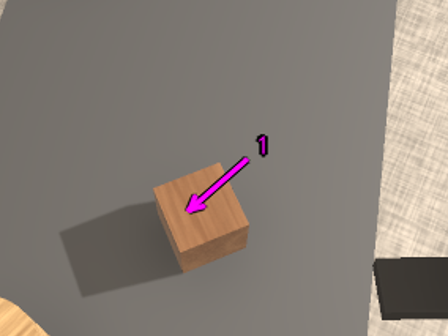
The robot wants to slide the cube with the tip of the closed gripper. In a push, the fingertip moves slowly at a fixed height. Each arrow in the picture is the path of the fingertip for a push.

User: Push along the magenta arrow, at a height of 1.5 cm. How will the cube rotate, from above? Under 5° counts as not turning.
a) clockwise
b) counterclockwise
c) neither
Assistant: b
